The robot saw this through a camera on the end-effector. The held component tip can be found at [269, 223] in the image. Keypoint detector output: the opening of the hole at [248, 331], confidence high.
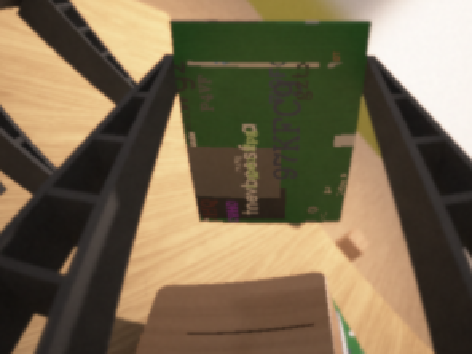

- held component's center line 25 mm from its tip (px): [269, 181]
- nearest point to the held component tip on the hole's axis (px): [215, 263]
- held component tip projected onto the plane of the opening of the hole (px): [293, 293]
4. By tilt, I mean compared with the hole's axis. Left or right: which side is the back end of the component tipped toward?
Right
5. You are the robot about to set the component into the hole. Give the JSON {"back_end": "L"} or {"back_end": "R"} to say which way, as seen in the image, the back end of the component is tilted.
{"back_end": "R"}
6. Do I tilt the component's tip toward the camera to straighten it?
Yes.
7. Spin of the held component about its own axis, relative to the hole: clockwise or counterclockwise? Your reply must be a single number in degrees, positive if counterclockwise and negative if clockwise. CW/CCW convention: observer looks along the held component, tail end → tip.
0
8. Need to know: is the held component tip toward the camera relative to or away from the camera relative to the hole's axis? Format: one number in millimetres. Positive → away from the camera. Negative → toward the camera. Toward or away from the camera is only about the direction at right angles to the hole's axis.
+13.1
